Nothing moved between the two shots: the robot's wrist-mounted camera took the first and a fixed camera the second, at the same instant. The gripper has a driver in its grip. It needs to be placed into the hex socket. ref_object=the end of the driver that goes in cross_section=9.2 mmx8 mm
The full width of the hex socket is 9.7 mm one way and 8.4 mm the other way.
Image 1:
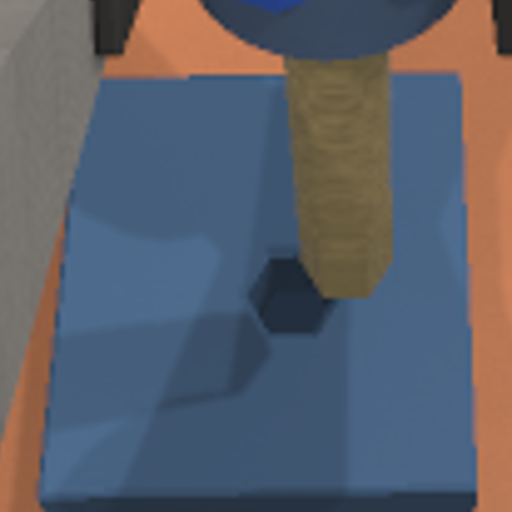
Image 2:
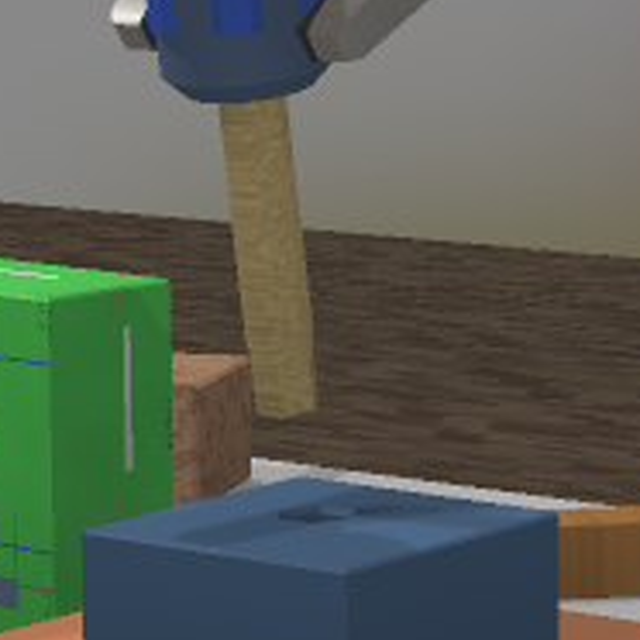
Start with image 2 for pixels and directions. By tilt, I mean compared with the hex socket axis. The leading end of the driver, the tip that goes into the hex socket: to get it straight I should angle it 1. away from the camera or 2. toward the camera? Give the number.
2
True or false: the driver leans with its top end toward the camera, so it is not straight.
True
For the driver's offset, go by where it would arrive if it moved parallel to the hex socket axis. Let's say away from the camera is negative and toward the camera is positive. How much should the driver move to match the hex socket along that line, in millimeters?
+5.8 mm
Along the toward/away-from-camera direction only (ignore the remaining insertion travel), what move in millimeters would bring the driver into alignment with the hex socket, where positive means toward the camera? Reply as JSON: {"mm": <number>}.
{"mm": 5.8}
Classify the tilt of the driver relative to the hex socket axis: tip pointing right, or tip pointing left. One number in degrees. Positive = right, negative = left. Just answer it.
6
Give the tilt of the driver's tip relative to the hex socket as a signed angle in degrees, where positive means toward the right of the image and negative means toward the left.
+6°
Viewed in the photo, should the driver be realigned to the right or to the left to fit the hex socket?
Right
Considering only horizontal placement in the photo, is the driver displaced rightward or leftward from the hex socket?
It's displaced leftward.
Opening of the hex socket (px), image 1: (291, 291)
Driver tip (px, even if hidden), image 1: (347, 264)
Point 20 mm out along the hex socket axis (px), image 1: (280, 216)
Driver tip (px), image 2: (288, 410)
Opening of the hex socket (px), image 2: (316, 514)
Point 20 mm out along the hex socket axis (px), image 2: (314, 368)
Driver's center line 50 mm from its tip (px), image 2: (247, 55)
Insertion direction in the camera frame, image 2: [0.02, 0.99, 0.13]
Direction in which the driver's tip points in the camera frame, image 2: [0.13, 0.96, 0.25]
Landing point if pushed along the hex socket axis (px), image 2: (289, 506)
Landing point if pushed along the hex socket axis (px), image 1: (350, 311)
